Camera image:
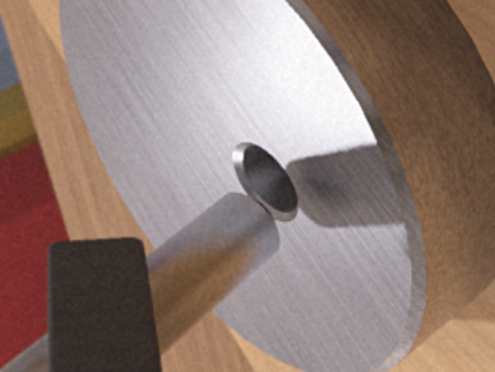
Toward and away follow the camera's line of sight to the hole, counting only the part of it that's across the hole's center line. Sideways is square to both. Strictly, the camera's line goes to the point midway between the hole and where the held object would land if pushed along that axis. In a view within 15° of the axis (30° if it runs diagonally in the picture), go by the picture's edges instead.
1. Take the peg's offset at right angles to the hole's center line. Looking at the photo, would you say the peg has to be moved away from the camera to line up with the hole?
Yes

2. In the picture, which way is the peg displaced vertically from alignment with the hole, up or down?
Down

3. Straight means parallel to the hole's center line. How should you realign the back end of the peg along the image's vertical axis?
Tilt it up

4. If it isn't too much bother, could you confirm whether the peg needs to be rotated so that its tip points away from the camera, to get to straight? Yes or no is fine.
No

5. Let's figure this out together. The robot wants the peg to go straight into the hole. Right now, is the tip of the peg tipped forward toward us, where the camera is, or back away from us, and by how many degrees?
Back away from us, 6 degrees.
